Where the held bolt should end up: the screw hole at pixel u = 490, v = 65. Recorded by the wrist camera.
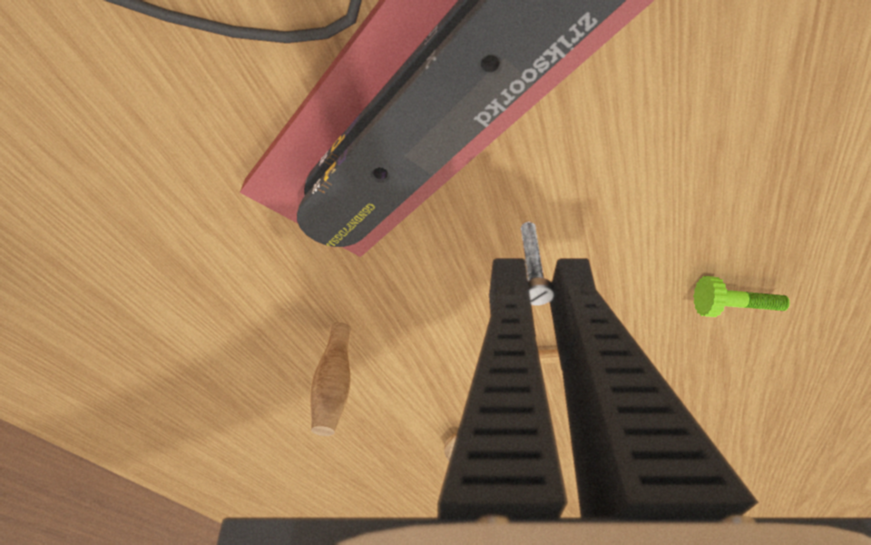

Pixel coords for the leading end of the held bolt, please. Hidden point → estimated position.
(527, 226)
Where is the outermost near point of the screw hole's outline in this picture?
(489, 56)
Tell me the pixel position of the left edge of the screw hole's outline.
(480, 66)
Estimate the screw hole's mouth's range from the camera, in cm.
16.7 cm
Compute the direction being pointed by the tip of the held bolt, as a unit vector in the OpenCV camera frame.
[0.00, -0.75, 0.66]
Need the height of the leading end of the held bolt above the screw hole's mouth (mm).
39 mm
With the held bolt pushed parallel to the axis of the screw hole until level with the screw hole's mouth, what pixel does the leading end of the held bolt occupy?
(519, 138)
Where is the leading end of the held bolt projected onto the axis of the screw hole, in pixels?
(494, 152)
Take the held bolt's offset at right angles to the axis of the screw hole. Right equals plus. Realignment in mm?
-7 mm
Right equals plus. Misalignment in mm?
7 mm
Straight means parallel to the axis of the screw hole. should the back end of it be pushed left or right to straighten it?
left
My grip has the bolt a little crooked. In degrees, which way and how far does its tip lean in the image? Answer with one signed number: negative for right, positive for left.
2.3°
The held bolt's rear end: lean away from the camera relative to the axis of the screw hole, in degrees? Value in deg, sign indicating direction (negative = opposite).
-1.5
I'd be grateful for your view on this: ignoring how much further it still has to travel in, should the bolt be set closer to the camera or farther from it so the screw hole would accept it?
closer
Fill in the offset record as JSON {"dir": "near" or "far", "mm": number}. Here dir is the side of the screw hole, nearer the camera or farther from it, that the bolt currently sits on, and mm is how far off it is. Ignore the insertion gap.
{"dir": "far", "mm": 26}
